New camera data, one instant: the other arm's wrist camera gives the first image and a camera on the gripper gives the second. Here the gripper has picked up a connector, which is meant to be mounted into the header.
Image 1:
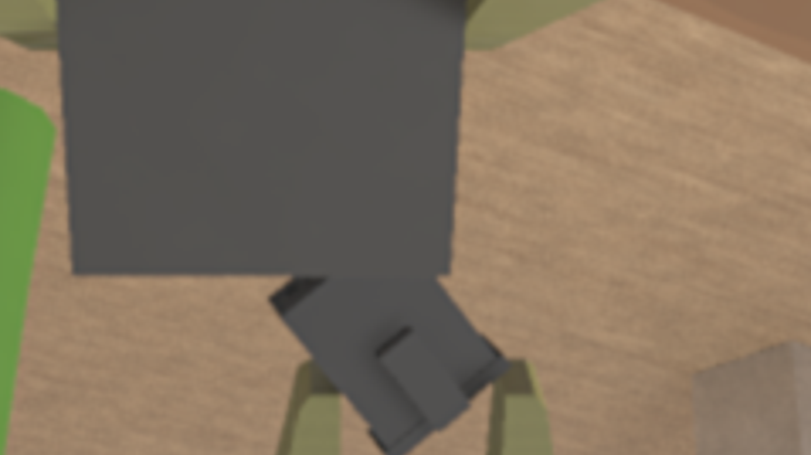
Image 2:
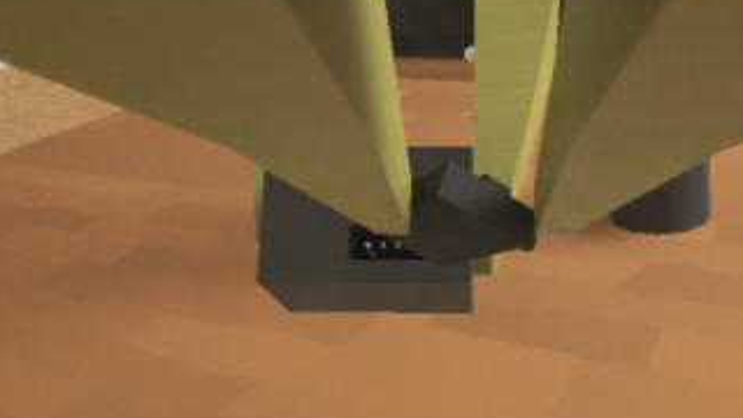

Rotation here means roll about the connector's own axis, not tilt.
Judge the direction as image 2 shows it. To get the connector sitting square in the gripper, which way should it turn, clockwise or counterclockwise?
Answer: Counterclockwise
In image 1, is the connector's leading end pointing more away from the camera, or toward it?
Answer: Toward
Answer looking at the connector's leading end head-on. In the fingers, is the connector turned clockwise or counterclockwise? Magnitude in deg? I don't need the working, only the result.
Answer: Counterclockwise, 20°
